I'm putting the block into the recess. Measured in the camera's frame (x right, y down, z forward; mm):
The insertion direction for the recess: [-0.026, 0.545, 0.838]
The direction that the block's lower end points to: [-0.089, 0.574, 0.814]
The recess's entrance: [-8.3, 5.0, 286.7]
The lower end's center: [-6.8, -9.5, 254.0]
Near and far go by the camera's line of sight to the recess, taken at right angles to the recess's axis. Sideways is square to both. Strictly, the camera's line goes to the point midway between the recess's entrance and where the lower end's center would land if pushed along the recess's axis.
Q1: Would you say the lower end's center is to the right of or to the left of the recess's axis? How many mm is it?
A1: 0.4 mm right

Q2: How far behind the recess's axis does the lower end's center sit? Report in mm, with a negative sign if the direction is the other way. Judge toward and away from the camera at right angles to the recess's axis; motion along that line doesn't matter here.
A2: -5.7

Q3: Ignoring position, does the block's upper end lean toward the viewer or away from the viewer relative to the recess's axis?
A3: away

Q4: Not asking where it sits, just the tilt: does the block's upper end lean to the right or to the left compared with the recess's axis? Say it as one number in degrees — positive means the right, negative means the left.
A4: 4
